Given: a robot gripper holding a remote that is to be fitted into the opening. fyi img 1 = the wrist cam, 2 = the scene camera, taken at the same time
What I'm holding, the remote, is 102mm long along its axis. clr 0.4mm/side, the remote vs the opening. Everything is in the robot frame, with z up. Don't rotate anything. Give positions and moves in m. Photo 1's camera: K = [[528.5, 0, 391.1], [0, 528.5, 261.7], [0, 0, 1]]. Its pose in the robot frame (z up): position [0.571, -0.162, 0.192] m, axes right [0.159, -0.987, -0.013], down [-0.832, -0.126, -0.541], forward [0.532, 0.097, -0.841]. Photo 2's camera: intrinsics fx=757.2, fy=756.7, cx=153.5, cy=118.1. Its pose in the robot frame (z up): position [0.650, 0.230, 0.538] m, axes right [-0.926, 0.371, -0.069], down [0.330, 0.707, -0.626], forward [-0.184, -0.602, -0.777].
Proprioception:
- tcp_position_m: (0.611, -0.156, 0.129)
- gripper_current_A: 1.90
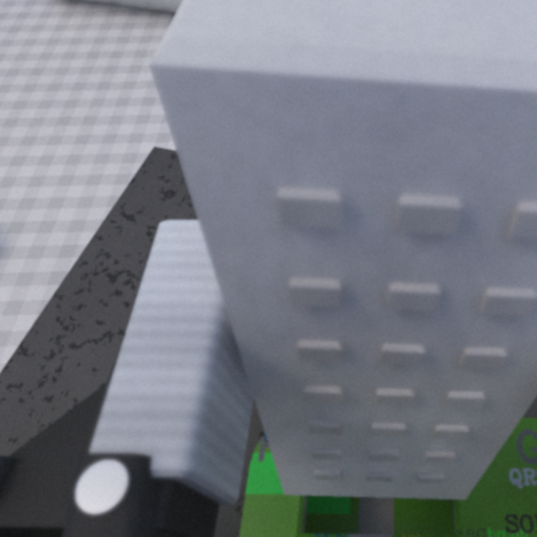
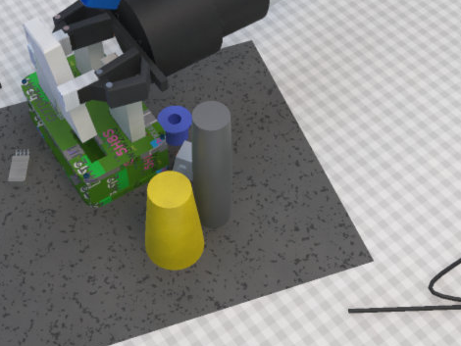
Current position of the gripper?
(0.611, -0.156, 0.129)
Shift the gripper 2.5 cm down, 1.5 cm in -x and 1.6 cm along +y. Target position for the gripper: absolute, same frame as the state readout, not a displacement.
(0.596, -0.140, 0.104)
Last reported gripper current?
1.90 A
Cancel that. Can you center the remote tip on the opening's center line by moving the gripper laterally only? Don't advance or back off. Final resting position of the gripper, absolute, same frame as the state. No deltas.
(0.607, -0.156, 0.129)
